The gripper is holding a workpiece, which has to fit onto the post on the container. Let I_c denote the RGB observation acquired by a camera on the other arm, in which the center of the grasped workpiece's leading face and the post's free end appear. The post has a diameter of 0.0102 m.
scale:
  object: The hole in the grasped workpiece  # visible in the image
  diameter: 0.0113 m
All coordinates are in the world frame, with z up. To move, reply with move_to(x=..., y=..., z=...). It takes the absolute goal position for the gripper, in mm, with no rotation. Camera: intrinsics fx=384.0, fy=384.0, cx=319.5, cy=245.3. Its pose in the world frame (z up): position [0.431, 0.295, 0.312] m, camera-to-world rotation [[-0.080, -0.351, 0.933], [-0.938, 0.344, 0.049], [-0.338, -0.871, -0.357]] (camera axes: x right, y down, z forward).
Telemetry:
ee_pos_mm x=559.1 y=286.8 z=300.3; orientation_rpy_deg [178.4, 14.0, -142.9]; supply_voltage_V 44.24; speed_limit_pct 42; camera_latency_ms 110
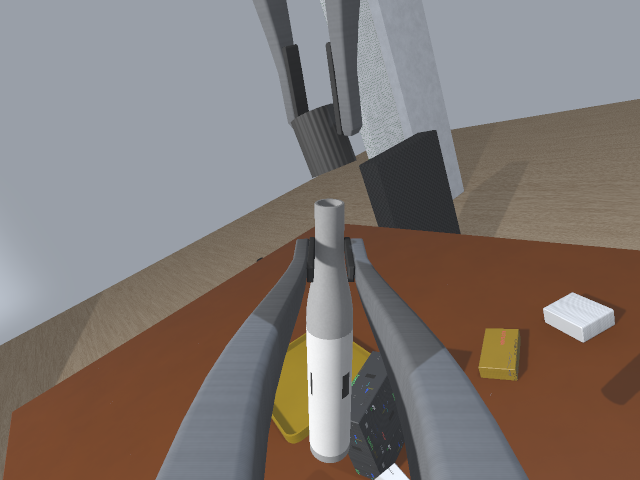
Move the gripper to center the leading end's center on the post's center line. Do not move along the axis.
move_to(x=560.7, y=288.1, z=300.8)
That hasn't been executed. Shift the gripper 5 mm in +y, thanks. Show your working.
Now at x=559.1 y=286.8 z=300.3
Move by x=0.0 y=5.0 z=0.0
x: 559.1 + 0.0 = 559.1
y: 286.8 + 5.0 = 291.8
z: 300.3 + 0.0 = 300.3
So: move_to(x=559.1, y=291.8, z=300.3)
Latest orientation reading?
[178.4, 14.0, -142.9]
